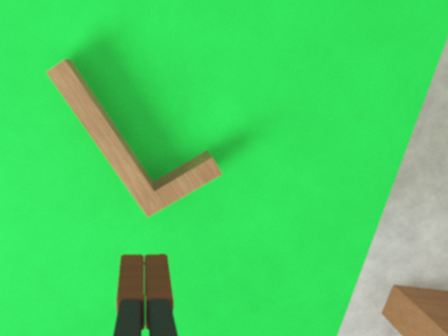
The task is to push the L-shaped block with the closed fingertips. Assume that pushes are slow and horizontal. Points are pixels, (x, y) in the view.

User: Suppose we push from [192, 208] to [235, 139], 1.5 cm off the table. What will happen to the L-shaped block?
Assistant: It slides, and turns counterclockwise by about 20° (seen from above).
